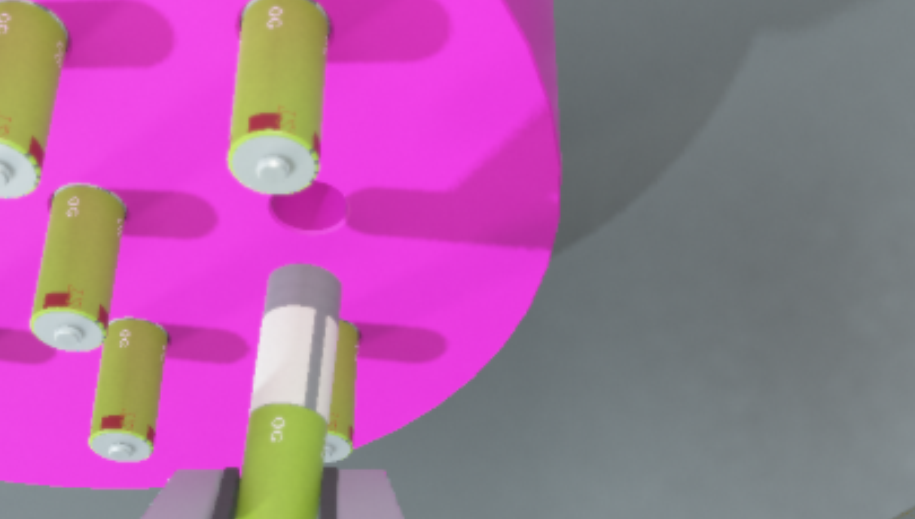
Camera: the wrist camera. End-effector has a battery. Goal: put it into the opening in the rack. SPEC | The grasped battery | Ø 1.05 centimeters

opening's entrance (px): (309, 208)
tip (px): (305, 283)
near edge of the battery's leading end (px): (307, 262)
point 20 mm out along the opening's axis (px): (301, 322)
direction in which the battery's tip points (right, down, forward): [0.09, -0.90, 0.42]
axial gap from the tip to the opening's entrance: 13.4 mm
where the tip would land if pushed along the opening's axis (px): (310, 208)
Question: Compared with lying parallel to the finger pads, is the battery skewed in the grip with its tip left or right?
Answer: right
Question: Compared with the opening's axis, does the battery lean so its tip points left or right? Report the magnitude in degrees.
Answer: 3° right
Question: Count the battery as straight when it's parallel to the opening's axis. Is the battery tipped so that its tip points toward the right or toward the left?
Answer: Its tip points toward the right.
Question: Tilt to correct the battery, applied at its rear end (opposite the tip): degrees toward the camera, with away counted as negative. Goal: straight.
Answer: 2°
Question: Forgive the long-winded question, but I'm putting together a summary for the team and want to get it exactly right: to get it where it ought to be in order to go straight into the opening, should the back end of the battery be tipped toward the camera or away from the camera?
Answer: Toward
